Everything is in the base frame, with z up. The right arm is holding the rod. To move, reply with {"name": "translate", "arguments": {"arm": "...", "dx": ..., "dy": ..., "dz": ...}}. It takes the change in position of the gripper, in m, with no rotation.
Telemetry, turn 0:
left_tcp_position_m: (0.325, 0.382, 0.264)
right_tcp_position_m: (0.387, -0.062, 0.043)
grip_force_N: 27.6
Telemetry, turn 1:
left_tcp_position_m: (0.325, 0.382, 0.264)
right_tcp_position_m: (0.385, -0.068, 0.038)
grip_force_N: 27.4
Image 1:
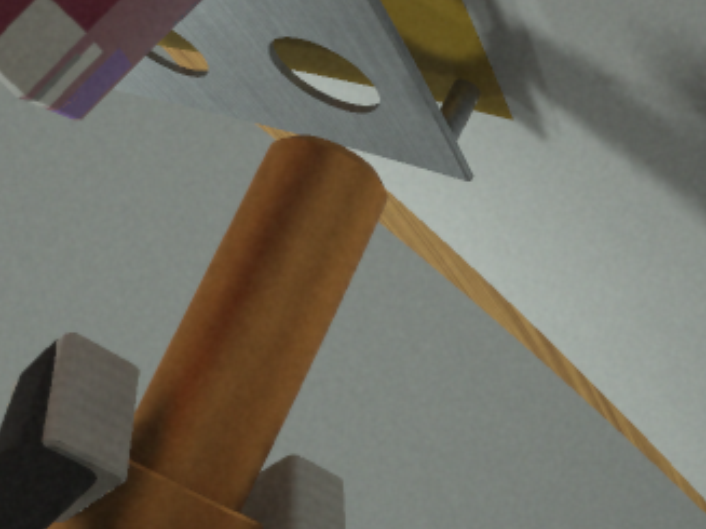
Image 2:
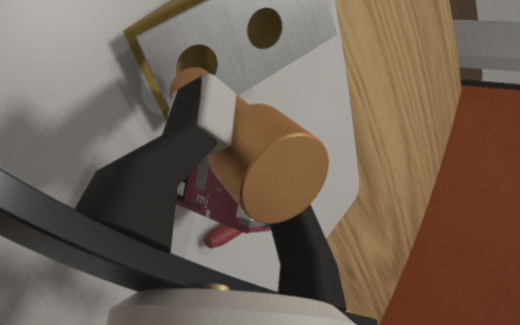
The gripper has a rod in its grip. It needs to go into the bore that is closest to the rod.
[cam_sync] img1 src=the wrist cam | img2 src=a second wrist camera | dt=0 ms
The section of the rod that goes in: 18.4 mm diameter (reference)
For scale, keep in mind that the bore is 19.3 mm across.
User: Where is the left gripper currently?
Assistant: (0.325, 0.382, 0.264)
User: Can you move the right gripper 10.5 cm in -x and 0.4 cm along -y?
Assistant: {"name": "translate", "arguments": {"arm": "right", "dx": -0.105, "dy": -0.004, "dz": 0.000}}
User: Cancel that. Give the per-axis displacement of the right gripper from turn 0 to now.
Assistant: (-0.002, -0.006, -0.005)
